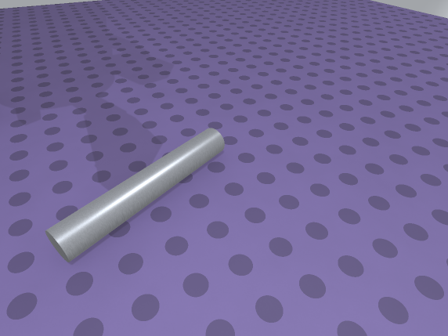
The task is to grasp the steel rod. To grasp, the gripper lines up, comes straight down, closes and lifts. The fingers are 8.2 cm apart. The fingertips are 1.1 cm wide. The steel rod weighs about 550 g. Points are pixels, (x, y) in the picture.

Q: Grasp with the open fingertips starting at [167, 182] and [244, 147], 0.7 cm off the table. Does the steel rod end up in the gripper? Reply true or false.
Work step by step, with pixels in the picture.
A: Way in: a finger hits the steel rod at [160, 163].
Answer: false
